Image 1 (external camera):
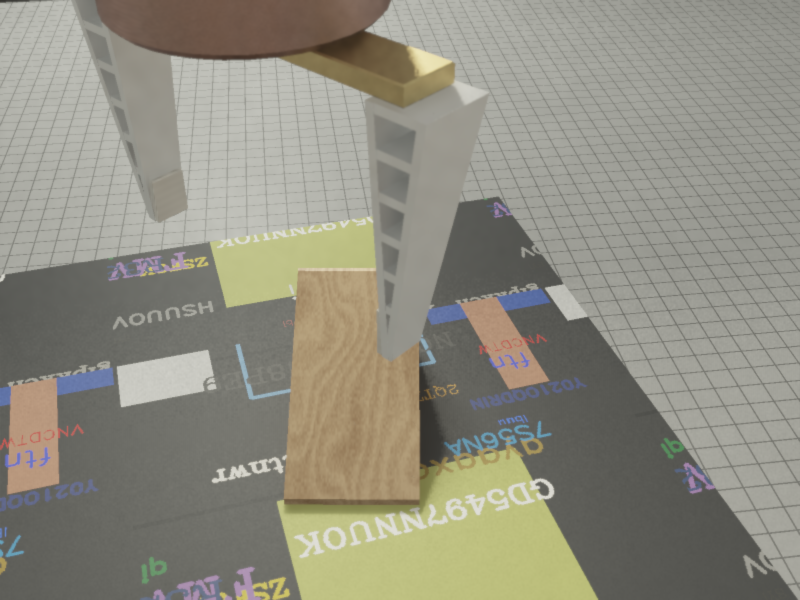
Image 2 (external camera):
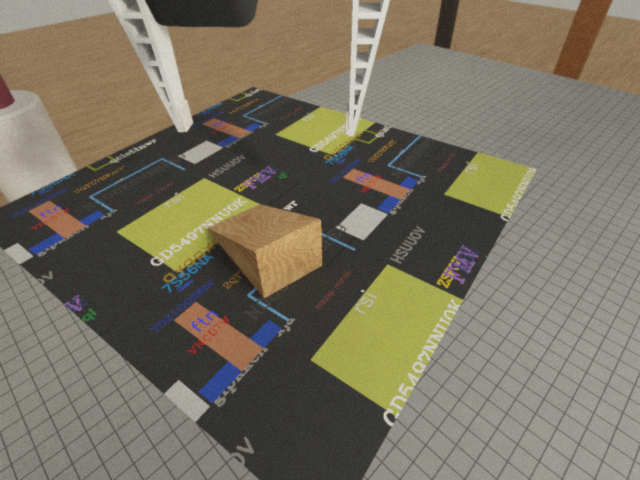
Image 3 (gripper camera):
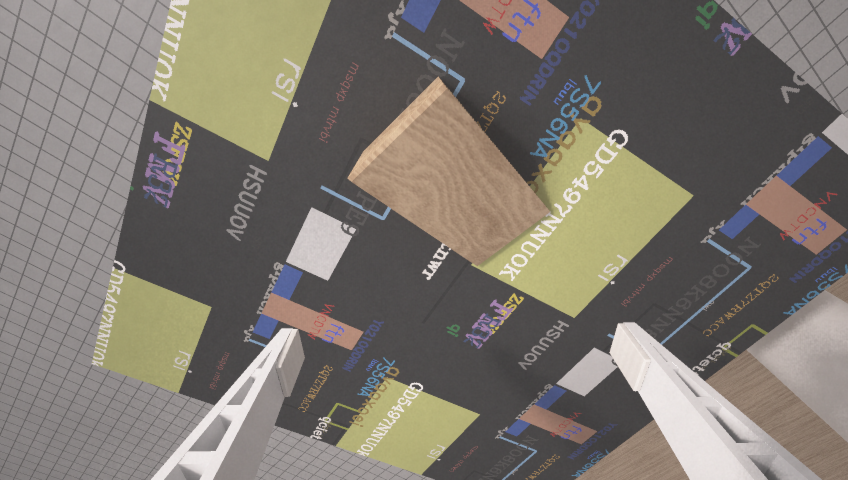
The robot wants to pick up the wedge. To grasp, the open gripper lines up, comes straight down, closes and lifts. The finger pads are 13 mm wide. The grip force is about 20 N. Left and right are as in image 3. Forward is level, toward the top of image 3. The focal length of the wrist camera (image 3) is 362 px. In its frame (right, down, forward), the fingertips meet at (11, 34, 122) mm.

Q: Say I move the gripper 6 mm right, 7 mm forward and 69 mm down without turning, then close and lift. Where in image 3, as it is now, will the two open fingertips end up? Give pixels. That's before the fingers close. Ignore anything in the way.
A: (352, 234) and (563, 230)

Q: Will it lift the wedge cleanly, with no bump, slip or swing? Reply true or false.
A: false
